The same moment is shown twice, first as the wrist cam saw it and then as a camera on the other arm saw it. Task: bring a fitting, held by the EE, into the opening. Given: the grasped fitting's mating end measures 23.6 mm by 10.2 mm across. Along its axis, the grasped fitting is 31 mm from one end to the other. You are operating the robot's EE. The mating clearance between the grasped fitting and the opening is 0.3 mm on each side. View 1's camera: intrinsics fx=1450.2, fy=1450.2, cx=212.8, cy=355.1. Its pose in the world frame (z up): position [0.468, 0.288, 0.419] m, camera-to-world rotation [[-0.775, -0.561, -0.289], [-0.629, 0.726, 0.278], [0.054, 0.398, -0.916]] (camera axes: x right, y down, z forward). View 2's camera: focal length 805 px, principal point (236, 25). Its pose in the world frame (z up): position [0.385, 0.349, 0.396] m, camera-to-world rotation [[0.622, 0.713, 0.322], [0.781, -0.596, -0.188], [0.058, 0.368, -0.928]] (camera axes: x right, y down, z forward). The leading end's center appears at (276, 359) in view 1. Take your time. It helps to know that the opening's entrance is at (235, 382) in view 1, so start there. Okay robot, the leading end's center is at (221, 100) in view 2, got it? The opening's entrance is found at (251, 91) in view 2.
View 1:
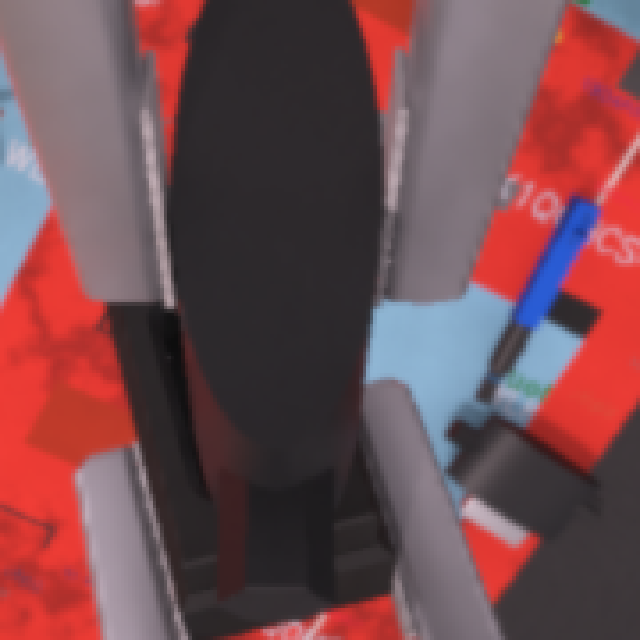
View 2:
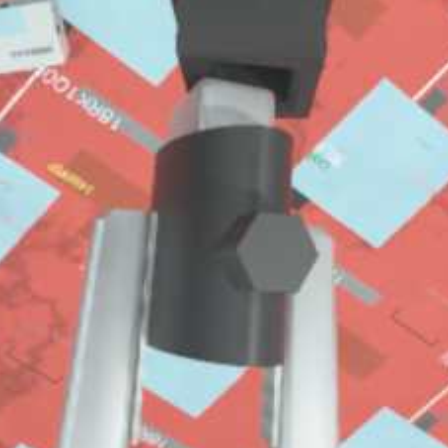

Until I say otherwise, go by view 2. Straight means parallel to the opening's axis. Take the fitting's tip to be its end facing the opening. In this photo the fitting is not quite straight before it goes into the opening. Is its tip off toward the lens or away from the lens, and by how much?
Toward the lens, 3°

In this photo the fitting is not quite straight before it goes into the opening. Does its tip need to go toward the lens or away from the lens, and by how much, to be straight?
Away from the lens, 3°

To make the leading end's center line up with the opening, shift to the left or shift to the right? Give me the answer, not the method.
right

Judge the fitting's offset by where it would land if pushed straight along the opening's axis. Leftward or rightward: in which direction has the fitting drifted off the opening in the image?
Leftward

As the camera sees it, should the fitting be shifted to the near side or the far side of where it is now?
the near side

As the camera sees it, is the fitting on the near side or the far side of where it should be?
the far side

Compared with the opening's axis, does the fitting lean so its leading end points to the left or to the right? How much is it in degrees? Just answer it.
right, 3°

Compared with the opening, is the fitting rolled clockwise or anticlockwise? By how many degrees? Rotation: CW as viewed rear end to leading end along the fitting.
clockwise, 15°
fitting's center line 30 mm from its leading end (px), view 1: (277, 168)
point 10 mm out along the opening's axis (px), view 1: (228, 336)
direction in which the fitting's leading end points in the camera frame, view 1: [0.04, 0.46, 0.89]
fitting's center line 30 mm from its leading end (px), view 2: (204, 340)
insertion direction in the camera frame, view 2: [0.01, -0.94, 0.35]
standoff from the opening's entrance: 1.0 mm
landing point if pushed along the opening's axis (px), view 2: (221, 93)
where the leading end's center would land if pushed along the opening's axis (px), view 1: (276, 364)

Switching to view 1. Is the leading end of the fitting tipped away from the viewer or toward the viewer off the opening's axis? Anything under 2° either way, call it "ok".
toward
